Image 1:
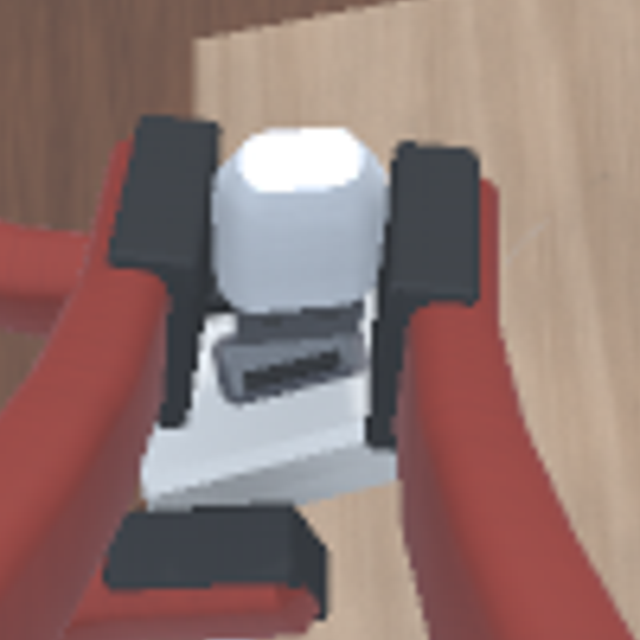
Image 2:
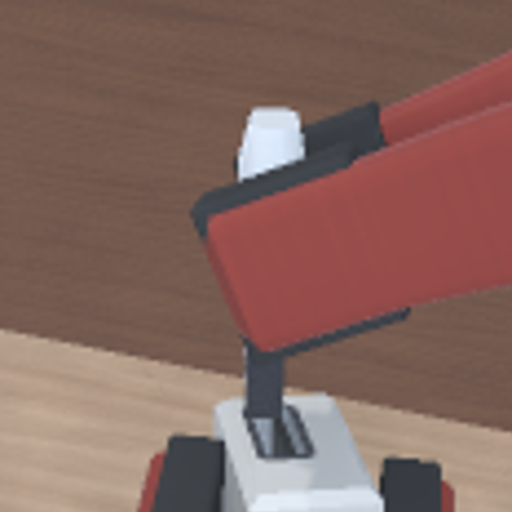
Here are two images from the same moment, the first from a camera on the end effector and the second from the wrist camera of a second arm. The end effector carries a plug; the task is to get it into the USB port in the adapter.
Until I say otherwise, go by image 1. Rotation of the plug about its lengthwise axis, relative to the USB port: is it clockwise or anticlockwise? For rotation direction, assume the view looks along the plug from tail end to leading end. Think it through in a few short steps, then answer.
Across its leading end, its midline runs from x=233, y=325 to x=359, y=313
Matched to the USB port, that would run from x=235, y=334 to x=357, y=304
So it's rolled about 9° clockwise
Final answer: Clockwise

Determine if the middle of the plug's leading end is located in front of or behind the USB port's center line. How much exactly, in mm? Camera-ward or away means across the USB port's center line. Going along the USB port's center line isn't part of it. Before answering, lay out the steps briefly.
Image 1: leading end at x=296, y=319, USB port at x=290, y=355
Image 2: leading end at x=262, y=398, USB port at x=277, y=431
Let g be the gap along the axis, d the offset away from image 1's camera, and s the offset to the right in image 1
s ≈ 0.7 mm
In image 1 it looks 3.3 mm out along the axis: 0.36 g + 0.93 d = 3.3
In image 2 it looks 3.9 mm out along the axis: 0.89 g + 0.02 d + 0.46 s = 3.9
Solving: g = 4.0 mm, d = 2.0 mm
Final answer: Behind, 2.0 mm

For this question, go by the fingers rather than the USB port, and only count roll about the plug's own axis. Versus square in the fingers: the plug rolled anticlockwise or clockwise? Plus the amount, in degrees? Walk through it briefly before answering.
Across its leading end, its midline runs from x=233, y=325 to x=359, y=313
Square in the fingers, that would run from x=234, y=313 to x=359, y=325
So it's rolled about 12° anticlockwise
Final answer: Anticlockwise, 12°

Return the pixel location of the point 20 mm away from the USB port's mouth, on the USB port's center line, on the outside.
x=288, y=271

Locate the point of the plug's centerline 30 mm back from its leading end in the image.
x=300, y=183

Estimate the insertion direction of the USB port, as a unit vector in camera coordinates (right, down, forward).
[0.00, 0.54, 0.84]

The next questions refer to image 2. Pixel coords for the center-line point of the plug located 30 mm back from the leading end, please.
x=273, y=158

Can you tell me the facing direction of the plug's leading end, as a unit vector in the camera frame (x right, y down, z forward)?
[-0.05, 0.91, 0.40]

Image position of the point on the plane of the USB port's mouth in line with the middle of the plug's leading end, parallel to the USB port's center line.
x=261, y=428

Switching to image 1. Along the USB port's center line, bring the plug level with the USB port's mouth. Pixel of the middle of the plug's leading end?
x=297, y=335

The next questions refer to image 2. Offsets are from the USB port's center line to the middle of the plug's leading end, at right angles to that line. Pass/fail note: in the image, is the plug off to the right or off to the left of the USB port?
Off to the left
